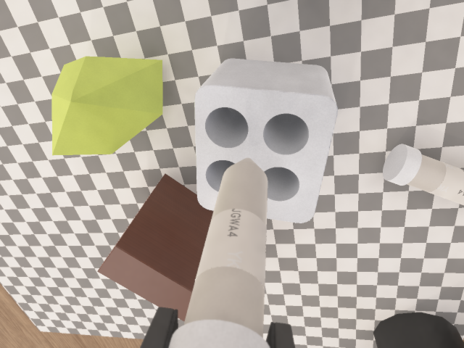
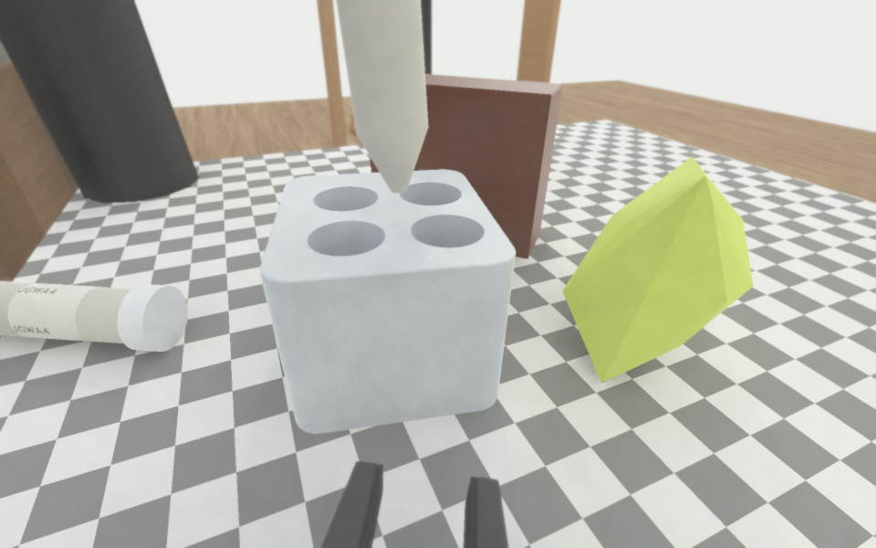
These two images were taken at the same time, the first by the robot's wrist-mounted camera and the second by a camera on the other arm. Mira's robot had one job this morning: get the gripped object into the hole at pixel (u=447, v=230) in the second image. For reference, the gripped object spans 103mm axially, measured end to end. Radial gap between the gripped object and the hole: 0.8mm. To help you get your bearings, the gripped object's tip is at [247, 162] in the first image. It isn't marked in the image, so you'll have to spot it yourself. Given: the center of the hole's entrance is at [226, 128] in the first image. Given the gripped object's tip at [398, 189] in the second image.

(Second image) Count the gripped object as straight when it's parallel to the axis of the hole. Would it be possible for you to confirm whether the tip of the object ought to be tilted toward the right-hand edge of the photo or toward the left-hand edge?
It ought to be tilted toward the left-hand edge.

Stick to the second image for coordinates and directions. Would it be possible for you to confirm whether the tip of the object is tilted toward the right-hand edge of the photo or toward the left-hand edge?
It is tilted toward the right-hand edge.

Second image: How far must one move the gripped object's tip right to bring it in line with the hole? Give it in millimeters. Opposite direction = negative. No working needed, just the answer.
14.6

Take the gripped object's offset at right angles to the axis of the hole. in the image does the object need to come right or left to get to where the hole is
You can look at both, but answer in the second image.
right

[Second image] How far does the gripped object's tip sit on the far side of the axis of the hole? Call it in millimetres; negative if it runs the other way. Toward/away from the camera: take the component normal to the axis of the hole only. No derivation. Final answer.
11.0
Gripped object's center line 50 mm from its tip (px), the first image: [237, 230]
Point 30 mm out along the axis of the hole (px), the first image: [212, 157]
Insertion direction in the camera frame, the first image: [0.18, -0.53, 0.83]
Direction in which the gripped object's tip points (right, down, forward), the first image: [0.11, -0.52, 0.85]
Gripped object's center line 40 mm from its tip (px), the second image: [383, 43]
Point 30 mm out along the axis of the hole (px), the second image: [450, 126]
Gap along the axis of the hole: 8.3 mm
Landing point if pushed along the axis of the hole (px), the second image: [399, 214]
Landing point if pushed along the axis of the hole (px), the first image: [250, 154]

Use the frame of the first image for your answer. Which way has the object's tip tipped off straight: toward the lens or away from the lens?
Away from the lens, by 2°.

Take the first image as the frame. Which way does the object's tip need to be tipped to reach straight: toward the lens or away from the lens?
Toward the lens, by 2°.
